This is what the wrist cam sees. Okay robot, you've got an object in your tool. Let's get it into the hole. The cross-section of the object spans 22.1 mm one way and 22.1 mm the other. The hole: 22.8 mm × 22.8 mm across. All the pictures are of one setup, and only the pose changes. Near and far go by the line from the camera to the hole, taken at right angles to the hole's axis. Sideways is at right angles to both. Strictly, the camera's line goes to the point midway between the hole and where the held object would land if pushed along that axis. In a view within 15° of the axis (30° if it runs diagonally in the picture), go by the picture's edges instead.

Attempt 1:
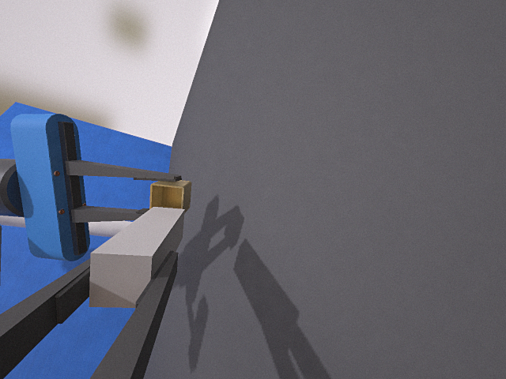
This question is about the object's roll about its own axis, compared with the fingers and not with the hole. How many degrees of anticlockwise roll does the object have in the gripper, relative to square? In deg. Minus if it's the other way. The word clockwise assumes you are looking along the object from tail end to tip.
0
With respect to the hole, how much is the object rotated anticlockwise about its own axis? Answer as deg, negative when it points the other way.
0
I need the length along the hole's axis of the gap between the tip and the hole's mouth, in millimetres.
13 mm

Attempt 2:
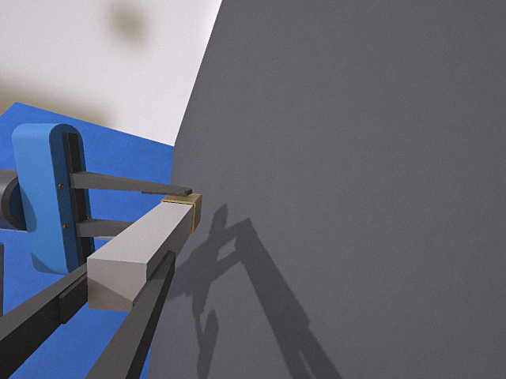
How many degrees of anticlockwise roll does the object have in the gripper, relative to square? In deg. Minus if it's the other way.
0
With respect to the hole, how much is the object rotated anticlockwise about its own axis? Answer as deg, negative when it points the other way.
0
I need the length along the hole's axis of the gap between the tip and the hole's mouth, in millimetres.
1 mm

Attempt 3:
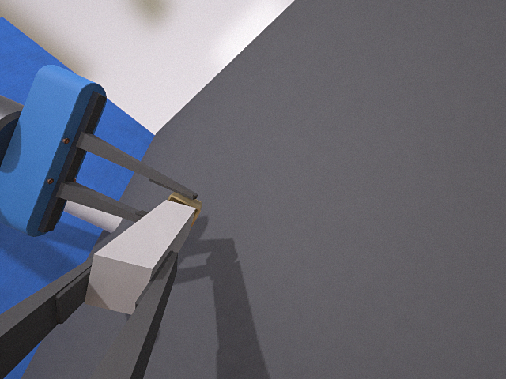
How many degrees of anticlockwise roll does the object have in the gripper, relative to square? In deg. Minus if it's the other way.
-10
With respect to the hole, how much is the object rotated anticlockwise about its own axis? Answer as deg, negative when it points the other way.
13
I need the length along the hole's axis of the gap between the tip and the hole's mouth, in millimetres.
4 mm
